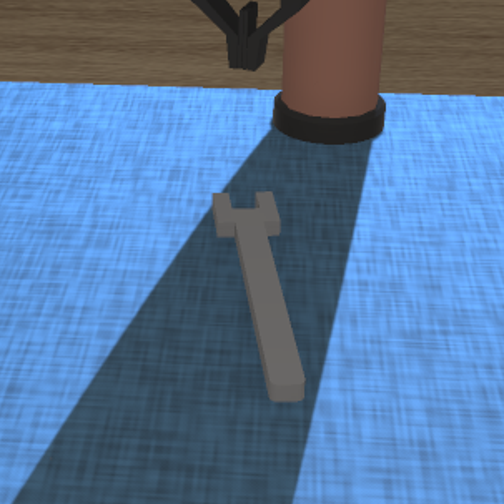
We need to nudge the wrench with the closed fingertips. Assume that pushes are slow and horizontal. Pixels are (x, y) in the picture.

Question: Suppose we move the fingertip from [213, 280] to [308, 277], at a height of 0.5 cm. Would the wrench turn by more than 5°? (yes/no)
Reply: yes
